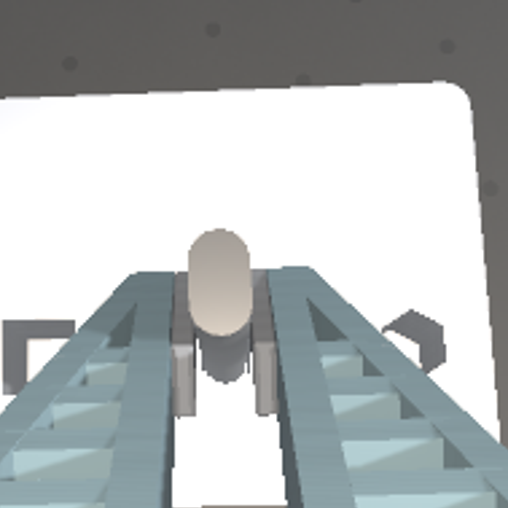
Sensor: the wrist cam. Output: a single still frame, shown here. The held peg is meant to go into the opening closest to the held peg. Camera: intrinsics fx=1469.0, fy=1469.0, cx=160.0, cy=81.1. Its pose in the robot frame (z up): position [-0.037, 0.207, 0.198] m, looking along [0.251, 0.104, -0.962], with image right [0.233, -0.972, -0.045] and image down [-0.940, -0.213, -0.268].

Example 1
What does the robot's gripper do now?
It's lined up and straight, so guide it straight in.
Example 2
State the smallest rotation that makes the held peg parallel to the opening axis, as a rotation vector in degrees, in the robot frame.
[0, 0, 0]
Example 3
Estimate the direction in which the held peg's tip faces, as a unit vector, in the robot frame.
[0.00, 0.00, -1.00]
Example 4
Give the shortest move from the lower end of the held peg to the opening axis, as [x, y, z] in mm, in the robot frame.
[0.1, -0.1, 0.0]
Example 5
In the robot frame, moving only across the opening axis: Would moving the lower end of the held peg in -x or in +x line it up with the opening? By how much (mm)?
0 mm
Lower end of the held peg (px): (224, 346)
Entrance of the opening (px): (225, 350)
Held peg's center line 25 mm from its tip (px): (222, 321)
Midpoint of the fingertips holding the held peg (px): (221, 301)
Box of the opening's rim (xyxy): [200, 311, 250, 389]
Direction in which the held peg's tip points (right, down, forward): [0.05, 0.27, 0.96]
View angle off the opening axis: 5°
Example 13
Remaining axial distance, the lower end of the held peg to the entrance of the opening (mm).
Hard to tell when looking along the axis: about 0 to 10 mm. A side view would settle it.
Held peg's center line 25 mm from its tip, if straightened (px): (223, 321)
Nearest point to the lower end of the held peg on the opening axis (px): (225, 345)
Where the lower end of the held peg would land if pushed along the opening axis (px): (224, 351)
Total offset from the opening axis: 0 mm
